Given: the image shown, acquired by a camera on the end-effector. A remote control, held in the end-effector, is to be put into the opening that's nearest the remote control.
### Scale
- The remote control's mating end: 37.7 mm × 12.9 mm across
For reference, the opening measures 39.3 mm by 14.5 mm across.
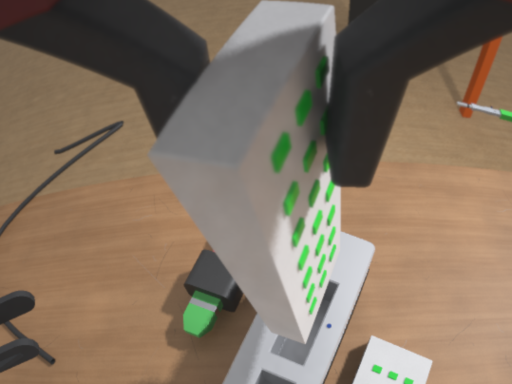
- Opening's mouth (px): (305, 316)
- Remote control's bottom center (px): (306, 290)
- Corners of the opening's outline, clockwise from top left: (307, 272), (338, 283), (303, 365), (270, 351)
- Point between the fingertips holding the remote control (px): (274, 158)
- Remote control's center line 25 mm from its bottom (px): (300, 262)
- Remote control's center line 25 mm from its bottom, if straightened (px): (308, 254)

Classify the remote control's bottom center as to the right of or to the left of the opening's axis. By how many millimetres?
Left, 0.1 mm

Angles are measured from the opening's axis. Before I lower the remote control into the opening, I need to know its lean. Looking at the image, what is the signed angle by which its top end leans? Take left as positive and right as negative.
5°

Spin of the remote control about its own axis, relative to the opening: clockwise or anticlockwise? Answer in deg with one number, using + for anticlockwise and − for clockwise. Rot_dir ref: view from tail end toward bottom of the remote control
2

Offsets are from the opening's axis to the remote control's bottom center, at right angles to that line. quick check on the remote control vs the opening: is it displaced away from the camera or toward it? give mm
away from the camera, 0.8 mm

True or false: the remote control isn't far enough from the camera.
False

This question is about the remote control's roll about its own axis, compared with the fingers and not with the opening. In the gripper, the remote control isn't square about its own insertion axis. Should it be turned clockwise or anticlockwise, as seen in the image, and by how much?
anticlockwise, 22°

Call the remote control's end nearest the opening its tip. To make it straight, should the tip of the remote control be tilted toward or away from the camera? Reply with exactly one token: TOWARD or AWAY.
TOWARD

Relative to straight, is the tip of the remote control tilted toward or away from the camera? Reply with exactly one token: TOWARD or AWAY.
AWAY
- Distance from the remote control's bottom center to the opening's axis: 0.8 mm
